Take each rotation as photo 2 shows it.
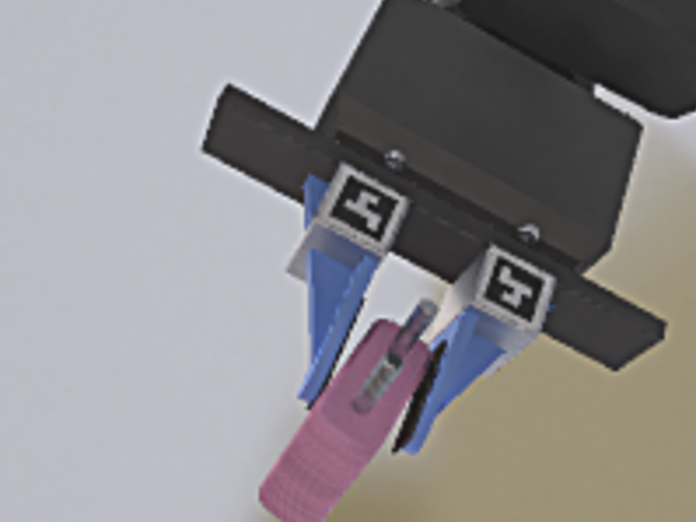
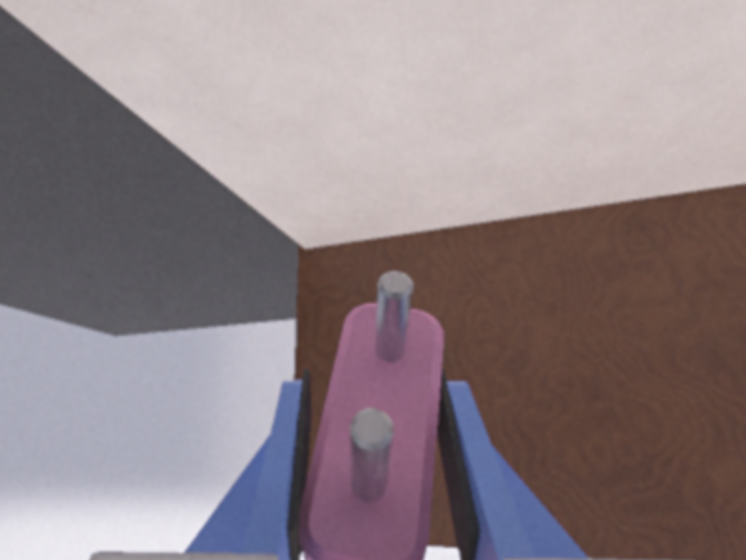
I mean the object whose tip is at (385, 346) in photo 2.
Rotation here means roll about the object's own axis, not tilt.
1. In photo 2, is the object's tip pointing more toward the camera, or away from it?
toward

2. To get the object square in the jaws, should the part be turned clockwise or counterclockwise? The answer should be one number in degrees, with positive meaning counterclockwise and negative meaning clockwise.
11

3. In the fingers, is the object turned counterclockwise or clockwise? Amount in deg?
11° clockwise
